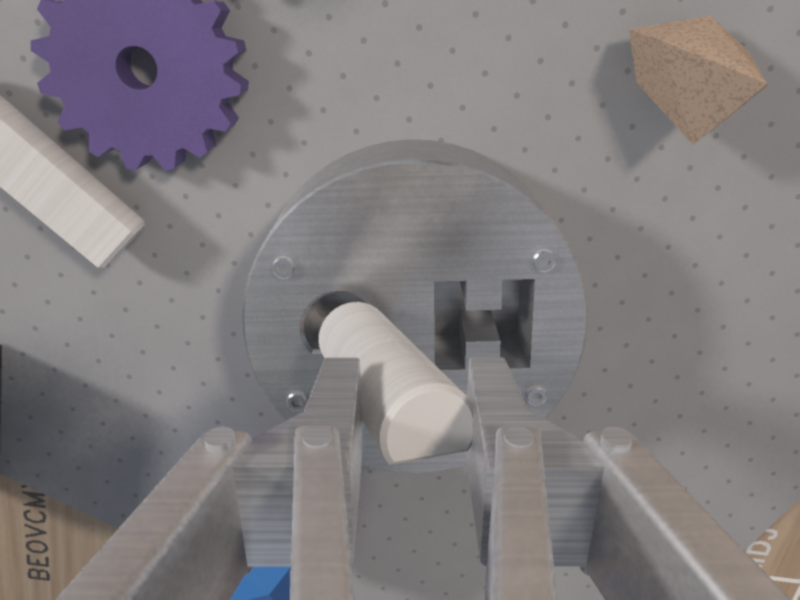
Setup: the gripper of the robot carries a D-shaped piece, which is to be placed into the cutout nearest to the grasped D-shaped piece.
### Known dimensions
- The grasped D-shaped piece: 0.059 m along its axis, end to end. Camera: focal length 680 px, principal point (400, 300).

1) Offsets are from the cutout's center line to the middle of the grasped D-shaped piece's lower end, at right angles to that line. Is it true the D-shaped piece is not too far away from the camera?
Yes

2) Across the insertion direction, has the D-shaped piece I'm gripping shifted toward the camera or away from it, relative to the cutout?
It has shifted toward the camera.

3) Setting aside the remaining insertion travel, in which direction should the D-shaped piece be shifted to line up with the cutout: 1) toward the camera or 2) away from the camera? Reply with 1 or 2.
2

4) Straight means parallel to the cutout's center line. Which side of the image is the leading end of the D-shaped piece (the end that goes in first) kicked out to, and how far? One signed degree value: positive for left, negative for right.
16°

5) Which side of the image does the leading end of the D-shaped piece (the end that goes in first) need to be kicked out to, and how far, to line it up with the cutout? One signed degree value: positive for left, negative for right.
-16°

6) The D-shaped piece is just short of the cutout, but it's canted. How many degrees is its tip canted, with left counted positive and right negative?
+16°

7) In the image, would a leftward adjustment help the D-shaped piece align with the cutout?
Yes

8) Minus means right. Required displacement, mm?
3.5 mm

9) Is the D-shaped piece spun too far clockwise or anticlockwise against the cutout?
clockwise

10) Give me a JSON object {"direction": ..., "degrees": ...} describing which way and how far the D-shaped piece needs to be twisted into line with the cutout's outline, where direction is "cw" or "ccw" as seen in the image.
{"direction": "ccw", "degrees": 2}

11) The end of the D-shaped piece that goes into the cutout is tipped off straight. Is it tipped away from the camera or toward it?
away
